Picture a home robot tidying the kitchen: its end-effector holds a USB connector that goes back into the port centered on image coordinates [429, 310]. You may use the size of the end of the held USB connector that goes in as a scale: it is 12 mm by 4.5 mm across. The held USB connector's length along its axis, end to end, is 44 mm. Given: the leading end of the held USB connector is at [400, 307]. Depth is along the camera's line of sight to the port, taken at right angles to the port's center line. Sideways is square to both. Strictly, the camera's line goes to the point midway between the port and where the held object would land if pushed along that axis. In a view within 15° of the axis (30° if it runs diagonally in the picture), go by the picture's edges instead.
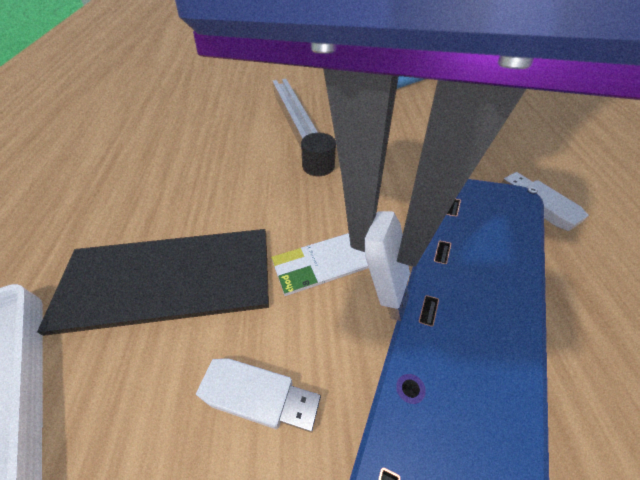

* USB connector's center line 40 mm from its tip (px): [382, 235]
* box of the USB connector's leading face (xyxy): [390, 294, 409, 321]
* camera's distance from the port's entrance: 13.1 cm
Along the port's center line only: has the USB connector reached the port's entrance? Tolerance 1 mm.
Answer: yes
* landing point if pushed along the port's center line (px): [400, 308]
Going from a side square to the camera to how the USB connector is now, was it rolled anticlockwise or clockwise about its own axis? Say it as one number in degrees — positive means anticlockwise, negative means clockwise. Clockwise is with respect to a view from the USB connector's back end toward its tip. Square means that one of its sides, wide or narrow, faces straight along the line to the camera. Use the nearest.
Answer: -26
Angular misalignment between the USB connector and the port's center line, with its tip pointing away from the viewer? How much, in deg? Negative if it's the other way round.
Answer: -2
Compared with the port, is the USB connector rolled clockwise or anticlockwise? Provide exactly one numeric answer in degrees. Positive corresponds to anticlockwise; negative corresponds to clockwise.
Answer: 0
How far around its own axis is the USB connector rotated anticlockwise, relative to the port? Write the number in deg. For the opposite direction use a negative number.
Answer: 0
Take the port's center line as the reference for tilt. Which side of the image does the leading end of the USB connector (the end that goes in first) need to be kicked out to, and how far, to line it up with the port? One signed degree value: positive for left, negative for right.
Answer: 12°
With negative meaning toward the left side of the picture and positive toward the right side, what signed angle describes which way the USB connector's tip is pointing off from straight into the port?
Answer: +12°
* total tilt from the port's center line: 12 deg
